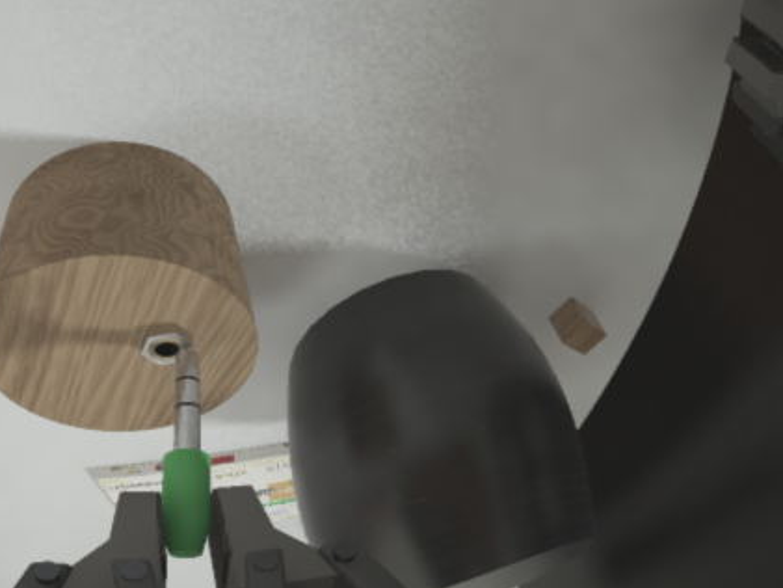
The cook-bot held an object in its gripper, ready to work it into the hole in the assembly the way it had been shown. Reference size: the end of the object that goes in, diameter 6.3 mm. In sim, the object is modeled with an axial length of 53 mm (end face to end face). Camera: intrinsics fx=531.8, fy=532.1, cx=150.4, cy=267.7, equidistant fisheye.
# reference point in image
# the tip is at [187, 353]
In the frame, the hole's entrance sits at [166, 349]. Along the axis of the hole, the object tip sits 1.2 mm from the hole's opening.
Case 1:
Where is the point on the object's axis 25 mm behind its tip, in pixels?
[187, 439]
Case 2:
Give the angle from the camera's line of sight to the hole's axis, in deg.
52
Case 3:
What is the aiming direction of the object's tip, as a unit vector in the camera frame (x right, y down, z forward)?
[0.04, -0.71, 0.71]
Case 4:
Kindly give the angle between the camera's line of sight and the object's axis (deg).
54
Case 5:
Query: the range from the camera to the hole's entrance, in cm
14.0 cm
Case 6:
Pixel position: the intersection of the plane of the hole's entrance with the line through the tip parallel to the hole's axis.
[187, 349]
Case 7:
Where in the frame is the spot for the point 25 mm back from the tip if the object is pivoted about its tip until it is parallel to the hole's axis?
[194, 437]
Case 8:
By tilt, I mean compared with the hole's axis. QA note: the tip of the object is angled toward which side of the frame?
Right
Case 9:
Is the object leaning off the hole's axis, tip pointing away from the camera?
No
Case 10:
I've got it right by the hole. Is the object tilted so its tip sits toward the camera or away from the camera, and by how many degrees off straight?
Tip toward the camera, 2°
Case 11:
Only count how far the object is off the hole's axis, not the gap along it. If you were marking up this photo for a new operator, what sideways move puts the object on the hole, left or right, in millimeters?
Left, 5.2 mm
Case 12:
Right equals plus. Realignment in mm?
-5.2 mm
